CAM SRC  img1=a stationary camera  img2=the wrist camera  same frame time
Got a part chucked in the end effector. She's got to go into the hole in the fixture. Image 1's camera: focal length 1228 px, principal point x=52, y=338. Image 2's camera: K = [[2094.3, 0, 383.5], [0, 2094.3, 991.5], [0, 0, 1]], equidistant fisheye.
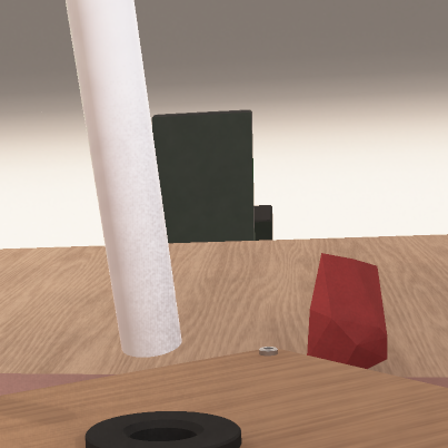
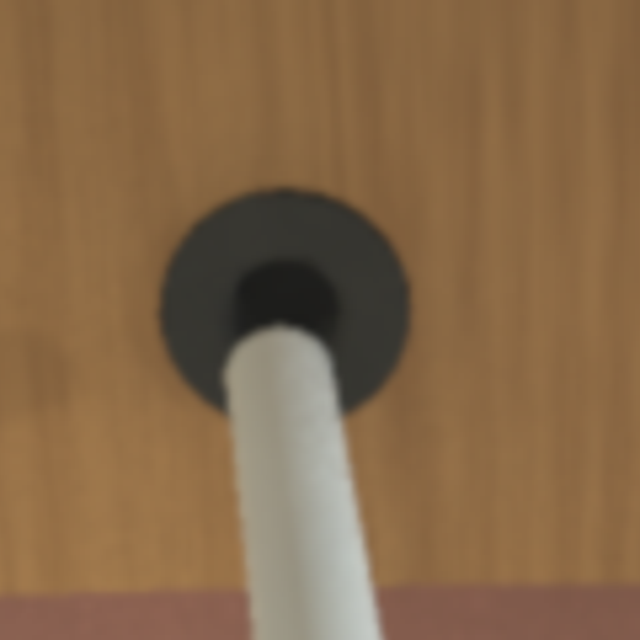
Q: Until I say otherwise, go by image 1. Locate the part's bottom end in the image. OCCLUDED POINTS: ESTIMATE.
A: x=151, y=344

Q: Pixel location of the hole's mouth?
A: x=162, y=430

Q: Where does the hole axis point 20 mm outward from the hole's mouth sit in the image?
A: x=158, y=319

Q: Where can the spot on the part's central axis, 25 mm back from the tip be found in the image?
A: x=131, y=207

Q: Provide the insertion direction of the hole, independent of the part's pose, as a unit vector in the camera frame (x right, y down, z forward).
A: [0.05, 0.98, 0.19]

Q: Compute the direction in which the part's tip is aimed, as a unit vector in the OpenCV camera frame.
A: [0.17, 0.91, 0.38]

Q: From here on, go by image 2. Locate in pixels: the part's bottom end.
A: x=278, y=374

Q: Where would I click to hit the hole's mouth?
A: x=284, y=314

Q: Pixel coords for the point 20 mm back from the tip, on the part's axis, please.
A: x=293, y=476

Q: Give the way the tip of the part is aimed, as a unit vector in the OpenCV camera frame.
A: [-0.11, -0.72, 0.69]

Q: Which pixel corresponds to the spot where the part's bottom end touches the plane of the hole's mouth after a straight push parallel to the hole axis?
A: x=287, y=329

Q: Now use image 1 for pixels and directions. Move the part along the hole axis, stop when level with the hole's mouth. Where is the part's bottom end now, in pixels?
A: x=155, y=432

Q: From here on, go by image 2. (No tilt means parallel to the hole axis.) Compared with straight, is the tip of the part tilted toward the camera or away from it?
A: The tip is tilted 9.6° toward the camera.

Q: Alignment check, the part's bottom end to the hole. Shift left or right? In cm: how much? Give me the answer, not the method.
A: left, 0.07 cm

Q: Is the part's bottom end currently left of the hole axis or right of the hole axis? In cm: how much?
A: right, 0.07 cm

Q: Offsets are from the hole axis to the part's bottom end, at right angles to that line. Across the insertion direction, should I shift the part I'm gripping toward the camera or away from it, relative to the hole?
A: I should shift it toward the camera.

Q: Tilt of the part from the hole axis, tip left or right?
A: left

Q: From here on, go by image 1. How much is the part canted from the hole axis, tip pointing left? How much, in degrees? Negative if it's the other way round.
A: -5.8
